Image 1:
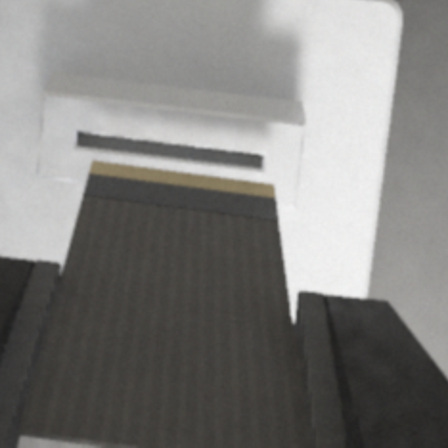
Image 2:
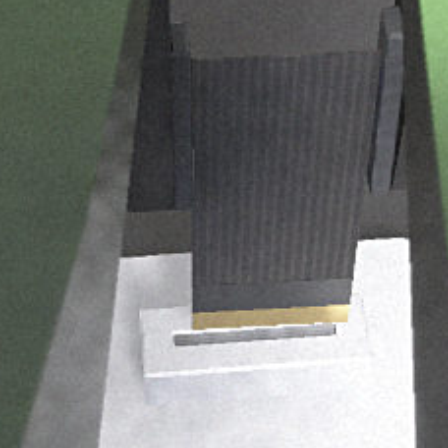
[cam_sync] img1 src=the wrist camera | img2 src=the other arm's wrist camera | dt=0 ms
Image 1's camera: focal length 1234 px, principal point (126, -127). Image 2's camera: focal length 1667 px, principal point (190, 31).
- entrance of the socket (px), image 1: (169, 151)
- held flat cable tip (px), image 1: (182, 174)
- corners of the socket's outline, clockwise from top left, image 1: (76, 132), (264, 155), (262, 170), (75, 147)
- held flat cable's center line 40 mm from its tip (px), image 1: (170, 362)
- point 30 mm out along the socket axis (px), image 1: (152, 272)
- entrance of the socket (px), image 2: (255, 333)
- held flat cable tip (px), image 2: (270, 324)
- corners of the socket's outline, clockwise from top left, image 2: (173, 333), (334, 321), (336, 333), (174, 345)
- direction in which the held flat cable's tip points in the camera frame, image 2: [0.00, 0.67, 0.74]
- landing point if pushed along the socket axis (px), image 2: (269, 339)
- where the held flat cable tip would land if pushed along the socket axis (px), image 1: (184, 161)
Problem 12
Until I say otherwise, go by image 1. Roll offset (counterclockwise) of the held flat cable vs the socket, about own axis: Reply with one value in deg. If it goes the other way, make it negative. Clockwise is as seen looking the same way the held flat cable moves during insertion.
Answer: -1
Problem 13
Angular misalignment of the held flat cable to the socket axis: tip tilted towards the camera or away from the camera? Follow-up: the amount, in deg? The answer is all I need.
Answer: away, 1 degree
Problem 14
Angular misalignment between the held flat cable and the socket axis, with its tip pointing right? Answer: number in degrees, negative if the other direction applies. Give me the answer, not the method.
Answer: -1
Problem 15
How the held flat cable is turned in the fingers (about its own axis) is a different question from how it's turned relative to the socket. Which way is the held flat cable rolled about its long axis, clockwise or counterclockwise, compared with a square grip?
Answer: clockwise
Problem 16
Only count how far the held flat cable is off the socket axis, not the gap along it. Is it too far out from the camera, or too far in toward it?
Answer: Too far out from the camera, 1 mm.
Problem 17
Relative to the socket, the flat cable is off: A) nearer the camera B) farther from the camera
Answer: B
